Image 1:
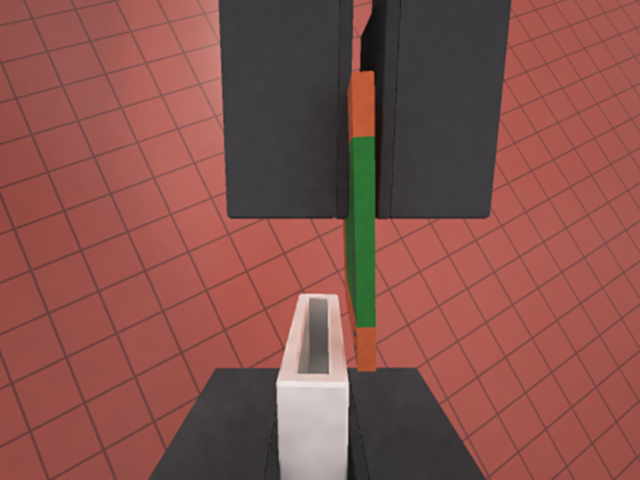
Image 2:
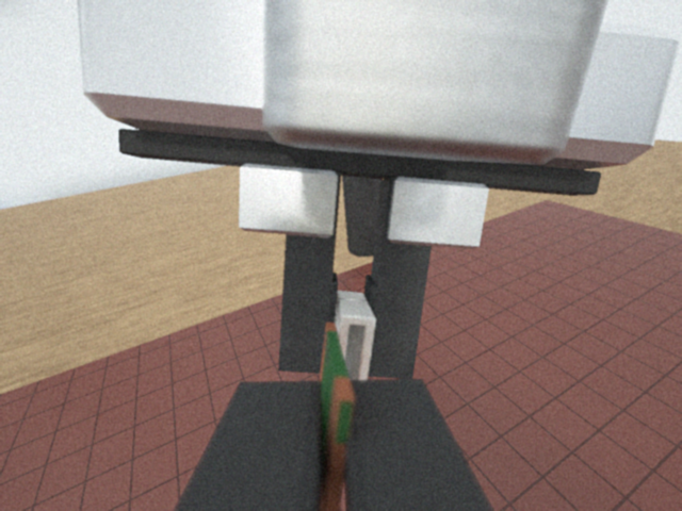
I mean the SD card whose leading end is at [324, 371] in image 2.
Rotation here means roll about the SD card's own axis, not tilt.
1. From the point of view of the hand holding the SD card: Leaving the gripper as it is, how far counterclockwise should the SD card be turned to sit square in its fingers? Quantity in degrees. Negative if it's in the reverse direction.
7.3
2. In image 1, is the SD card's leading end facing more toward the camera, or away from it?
Away
